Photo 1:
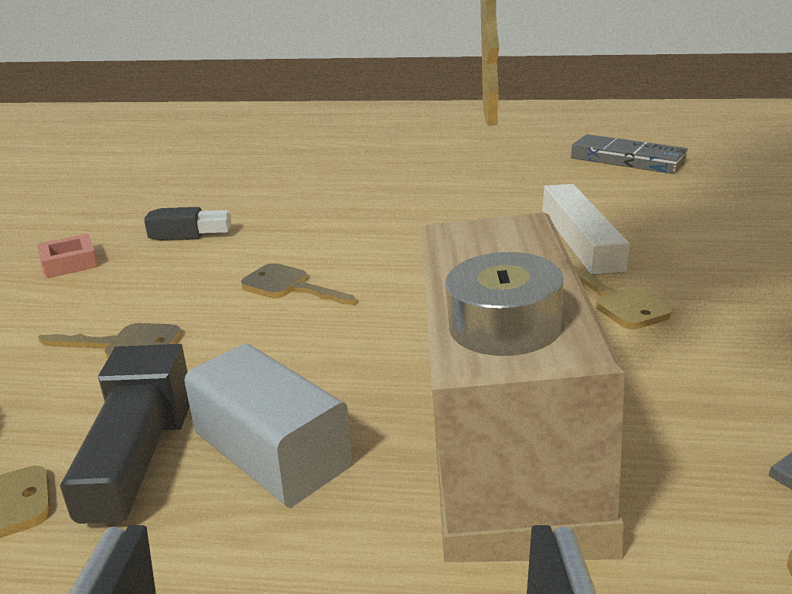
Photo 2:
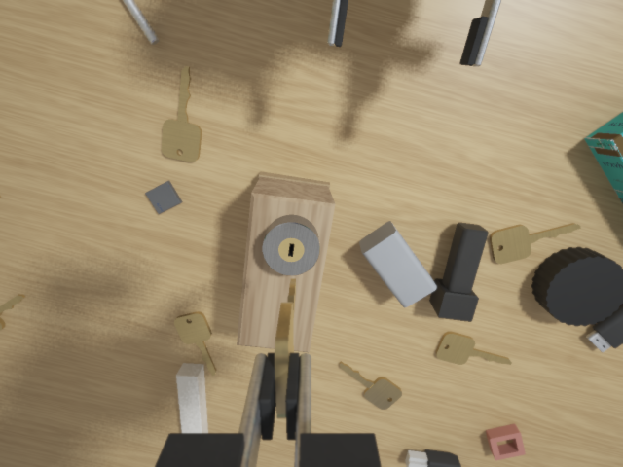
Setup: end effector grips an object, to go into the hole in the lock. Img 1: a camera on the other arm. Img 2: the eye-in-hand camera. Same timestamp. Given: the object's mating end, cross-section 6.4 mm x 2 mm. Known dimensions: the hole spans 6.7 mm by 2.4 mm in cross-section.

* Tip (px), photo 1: (491, 124)
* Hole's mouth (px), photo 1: (503, 276)
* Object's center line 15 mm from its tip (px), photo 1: (490, 50)
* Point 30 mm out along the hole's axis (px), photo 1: (497, 155)
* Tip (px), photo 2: (293, 281)
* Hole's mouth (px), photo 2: (291, 250)
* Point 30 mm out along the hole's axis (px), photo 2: (290, 277)
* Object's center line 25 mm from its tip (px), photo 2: (289, 317)
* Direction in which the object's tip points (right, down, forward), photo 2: [0.00, -0.33, 0.94]
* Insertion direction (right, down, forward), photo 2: [-0.04, -0.33, 0.94]
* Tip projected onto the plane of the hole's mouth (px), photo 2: (294, 245)
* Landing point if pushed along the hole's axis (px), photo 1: (500, 282)
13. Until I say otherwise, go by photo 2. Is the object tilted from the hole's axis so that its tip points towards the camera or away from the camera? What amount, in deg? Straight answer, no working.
Towards, 0.7°
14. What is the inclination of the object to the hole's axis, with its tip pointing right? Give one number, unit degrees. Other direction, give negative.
2.0
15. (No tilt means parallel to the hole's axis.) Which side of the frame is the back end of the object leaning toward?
Left
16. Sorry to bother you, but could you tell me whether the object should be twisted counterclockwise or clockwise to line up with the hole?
Clockwise
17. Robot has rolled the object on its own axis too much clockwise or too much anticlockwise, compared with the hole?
anticlockwise
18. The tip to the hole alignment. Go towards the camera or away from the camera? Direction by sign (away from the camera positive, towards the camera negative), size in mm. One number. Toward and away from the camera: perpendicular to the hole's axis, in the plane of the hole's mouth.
2
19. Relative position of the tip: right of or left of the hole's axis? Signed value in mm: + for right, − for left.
1
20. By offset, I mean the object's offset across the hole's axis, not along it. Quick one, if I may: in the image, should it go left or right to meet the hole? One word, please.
left
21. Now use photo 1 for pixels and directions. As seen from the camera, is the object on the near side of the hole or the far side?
near
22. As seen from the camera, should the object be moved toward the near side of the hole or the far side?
far
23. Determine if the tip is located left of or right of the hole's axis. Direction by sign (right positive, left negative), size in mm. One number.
-1
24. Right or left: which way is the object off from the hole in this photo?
It's off to the left.
